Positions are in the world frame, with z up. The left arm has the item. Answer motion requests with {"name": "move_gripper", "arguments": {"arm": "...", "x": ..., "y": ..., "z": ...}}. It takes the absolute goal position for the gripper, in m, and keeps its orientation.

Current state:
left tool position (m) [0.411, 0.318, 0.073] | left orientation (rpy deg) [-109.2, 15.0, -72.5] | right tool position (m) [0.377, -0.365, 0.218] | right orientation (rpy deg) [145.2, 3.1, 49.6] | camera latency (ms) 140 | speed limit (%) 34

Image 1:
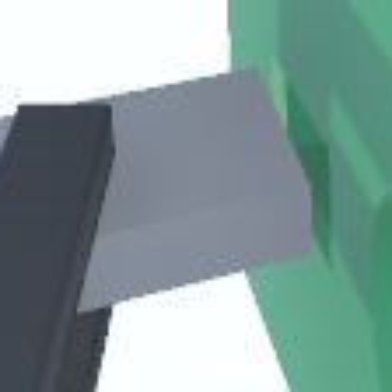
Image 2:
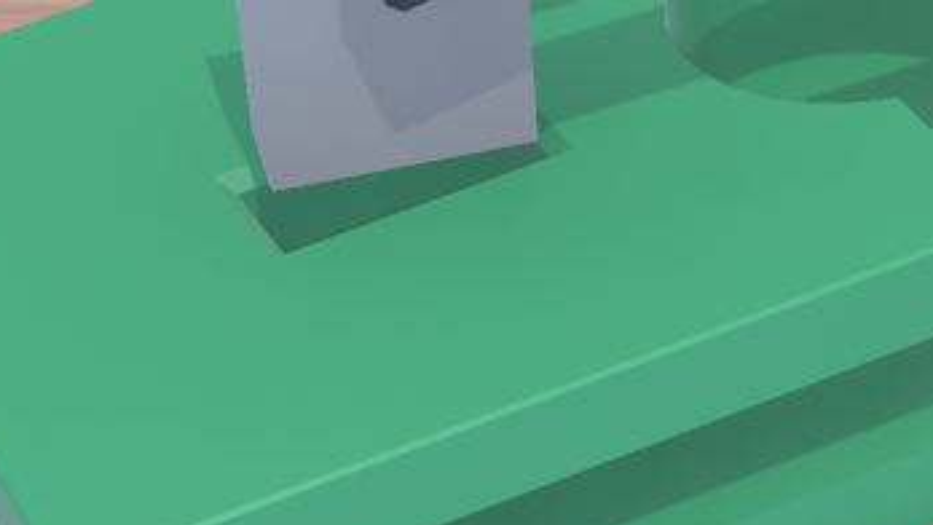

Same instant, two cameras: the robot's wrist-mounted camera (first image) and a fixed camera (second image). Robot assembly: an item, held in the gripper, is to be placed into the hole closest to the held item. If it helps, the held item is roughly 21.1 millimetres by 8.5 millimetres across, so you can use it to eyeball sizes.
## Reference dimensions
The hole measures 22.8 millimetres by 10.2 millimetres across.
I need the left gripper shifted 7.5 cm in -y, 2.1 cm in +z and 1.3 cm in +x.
{"name": "move_gripper", "arguments": {"arm": "left", "x": 0.424, "y": 0.243, "z": 0.094}}
